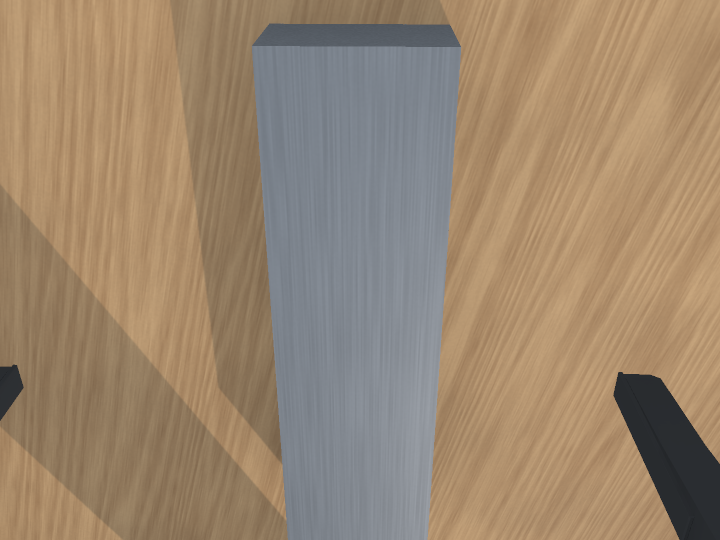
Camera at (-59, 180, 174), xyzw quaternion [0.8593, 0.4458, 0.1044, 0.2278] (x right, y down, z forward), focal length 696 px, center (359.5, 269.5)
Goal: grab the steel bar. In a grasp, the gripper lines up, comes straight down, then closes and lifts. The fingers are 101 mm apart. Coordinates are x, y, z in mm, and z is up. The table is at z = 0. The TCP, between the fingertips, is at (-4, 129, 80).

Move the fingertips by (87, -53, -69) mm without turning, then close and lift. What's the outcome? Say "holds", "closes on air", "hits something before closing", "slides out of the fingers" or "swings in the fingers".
swings in the fingers

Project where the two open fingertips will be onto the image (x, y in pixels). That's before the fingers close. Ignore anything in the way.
(210, 495) and (519, 500)

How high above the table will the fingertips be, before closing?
12 mm
